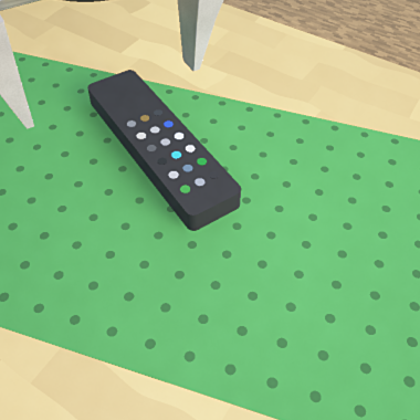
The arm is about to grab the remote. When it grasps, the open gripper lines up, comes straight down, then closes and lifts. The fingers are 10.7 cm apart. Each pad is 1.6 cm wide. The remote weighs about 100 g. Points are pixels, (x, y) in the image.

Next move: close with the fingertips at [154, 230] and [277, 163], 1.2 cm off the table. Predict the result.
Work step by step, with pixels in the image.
Way in: clear.
The fingers overlap it by 0.6 cm from their tips.
Width at the pads: 4.3 cm
Once gripped, the pads press on it head-on.
Weight: about 100 g
Center of mass: [158, 141], 7.3 cm horizontally from the middle of where it's gripped
The pads can hold that.
Answer: It's held firmly, and lifts cleanly.
